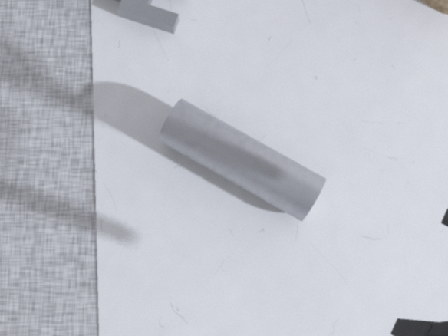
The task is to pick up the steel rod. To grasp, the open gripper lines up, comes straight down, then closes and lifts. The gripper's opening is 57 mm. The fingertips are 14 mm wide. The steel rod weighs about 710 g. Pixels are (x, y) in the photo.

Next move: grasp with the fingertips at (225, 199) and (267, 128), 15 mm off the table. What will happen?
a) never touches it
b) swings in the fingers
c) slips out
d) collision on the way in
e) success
e
